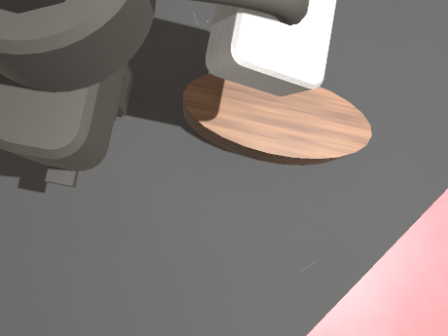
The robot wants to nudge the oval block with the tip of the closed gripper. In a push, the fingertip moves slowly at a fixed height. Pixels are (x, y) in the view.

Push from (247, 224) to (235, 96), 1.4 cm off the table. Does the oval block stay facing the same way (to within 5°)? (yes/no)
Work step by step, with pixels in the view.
In the view, it goes mostly up.
The center of mass is at (271, 120).
The push's line passes left of the center of mass.
Pushing up, left of the center of mass, turns it clockwise.
Answer: no
